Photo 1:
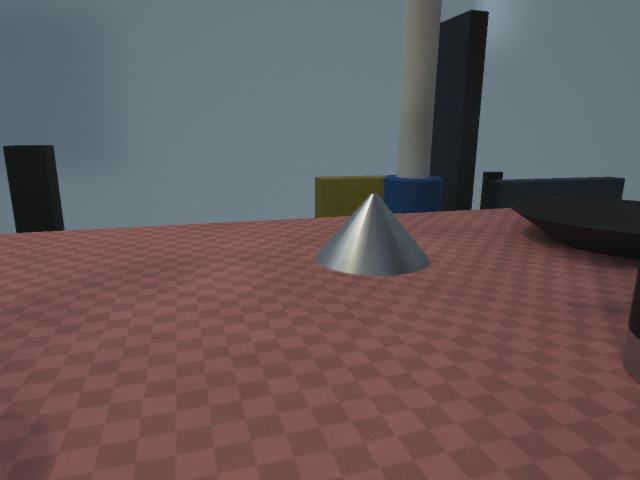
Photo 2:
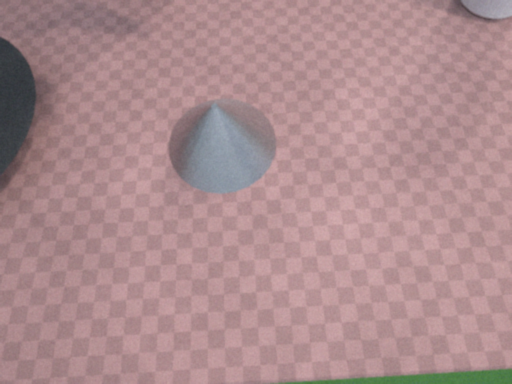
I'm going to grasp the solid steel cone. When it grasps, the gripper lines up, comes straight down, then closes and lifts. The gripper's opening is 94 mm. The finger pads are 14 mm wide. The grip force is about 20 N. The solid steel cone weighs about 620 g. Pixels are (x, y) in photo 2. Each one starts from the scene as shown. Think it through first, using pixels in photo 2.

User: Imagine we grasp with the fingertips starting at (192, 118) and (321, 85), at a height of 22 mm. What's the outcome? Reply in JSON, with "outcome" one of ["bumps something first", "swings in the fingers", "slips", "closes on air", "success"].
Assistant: Way in: a finger hits the solid steel cone at (192, 120).
Answer: {"outcome": "bumps something first"}

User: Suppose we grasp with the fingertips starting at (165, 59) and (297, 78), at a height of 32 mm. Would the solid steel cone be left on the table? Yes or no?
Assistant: Way in: clear.
Between the pads: nothing. They close 22 mm to the side of it.
Answer: Yes
